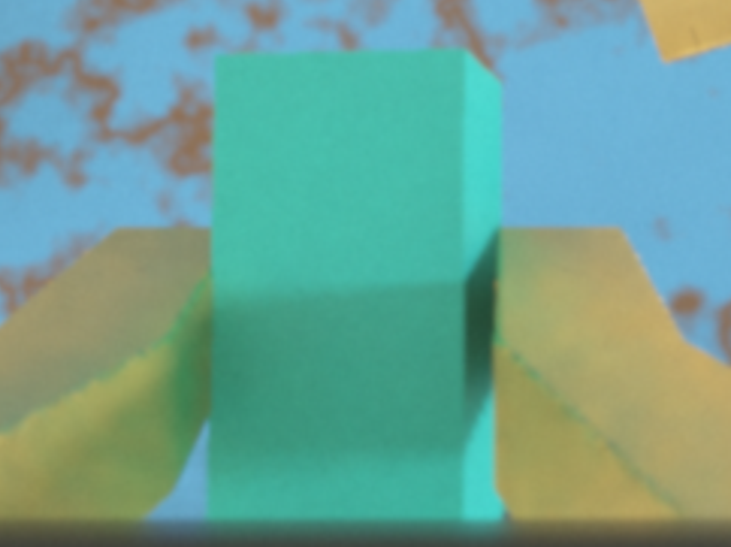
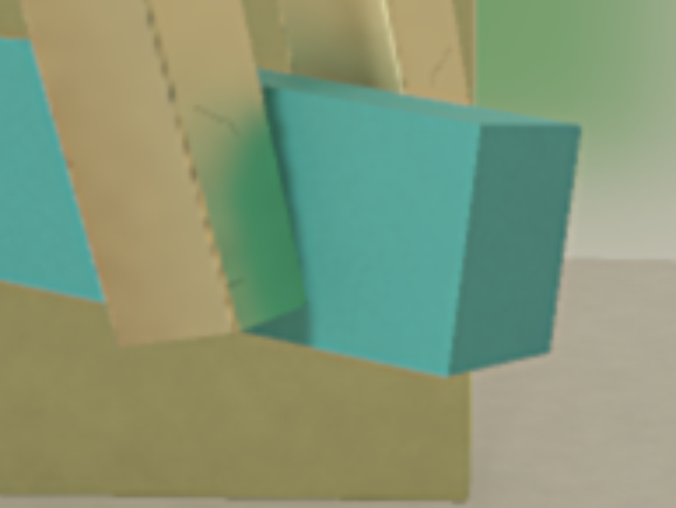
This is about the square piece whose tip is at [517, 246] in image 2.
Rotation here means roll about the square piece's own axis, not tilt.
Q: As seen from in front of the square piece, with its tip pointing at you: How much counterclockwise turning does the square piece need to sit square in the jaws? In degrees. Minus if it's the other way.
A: 8
